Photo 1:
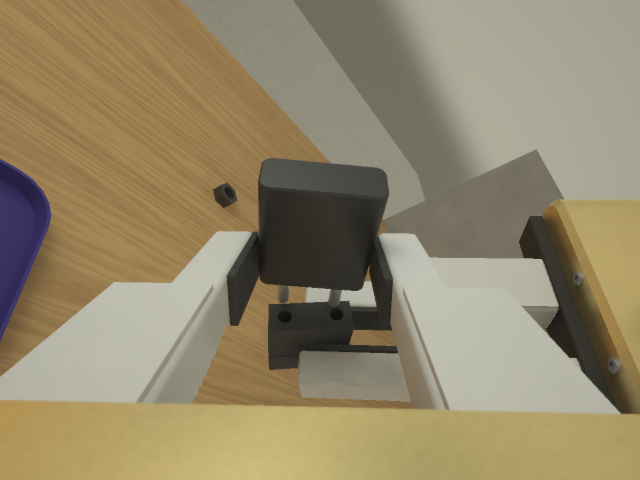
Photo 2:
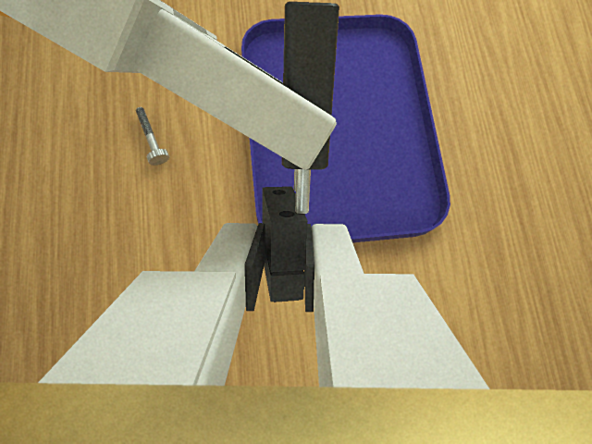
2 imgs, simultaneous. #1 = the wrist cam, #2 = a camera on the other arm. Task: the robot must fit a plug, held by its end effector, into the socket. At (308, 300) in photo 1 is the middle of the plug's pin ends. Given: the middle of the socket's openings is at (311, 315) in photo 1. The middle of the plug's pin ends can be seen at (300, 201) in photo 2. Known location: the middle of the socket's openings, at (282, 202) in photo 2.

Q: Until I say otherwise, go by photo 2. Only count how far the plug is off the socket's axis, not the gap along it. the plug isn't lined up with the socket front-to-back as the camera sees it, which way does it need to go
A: forward, toward the camera

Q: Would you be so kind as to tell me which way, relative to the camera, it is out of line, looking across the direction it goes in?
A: Away from the camera

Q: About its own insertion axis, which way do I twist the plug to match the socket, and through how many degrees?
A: Counterclockwise, through 8 degrees.
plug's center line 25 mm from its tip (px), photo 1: (314, 257)
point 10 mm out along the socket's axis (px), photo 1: (313, 299)
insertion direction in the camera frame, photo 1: [-0.09, 0.68, 0.73]
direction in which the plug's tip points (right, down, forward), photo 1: [-0.09, 0.67, 0.73]
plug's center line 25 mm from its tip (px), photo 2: (303, 128)
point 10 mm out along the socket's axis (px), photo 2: (283, 174)
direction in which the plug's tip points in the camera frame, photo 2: [-0.03, 0.90, 0.43]
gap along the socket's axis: 0.2 mm
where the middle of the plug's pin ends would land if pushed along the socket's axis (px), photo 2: (300, 201)
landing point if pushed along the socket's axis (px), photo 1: (308, 301)

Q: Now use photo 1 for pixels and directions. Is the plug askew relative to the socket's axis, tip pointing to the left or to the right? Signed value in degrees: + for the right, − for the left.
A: 0
